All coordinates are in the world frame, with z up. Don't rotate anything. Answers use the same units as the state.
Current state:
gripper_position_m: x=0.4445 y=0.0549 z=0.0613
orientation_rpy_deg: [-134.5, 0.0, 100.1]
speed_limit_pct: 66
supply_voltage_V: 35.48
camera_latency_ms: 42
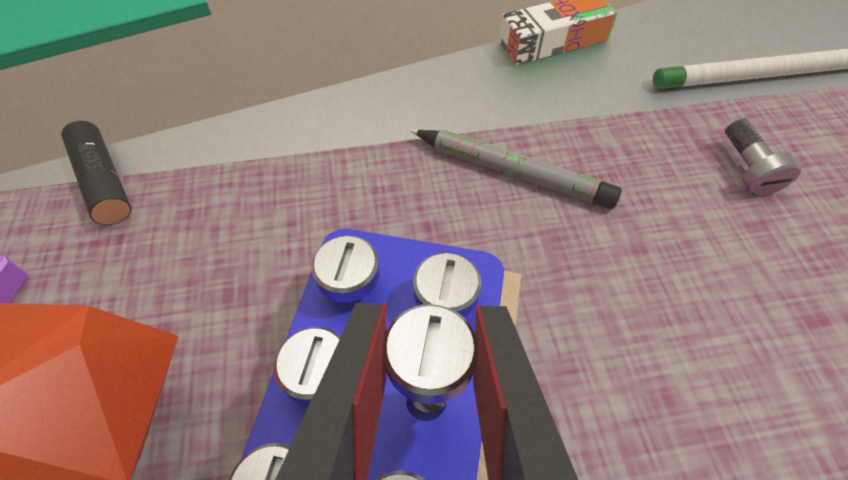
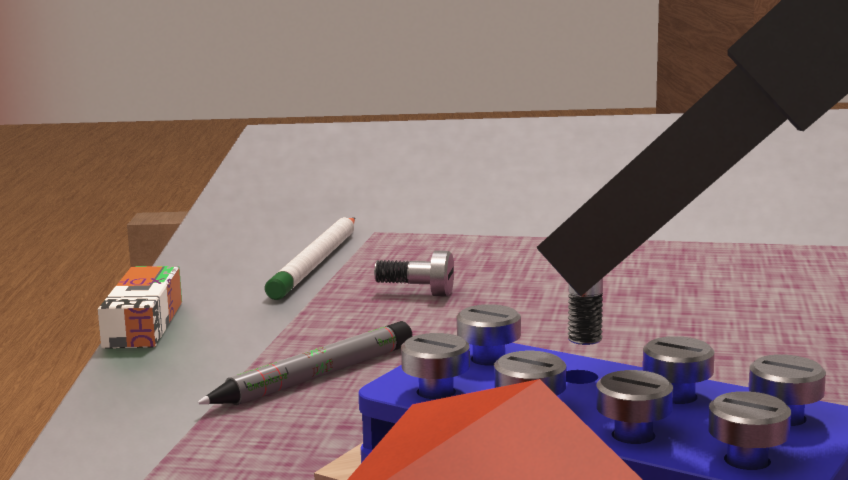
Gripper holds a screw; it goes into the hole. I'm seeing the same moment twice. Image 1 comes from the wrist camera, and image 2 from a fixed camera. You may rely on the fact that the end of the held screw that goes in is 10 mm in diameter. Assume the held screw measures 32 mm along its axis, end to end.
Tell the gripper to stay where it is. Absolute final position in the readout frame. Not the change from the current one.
x=0.4445 y=0.0549 z=0.0613
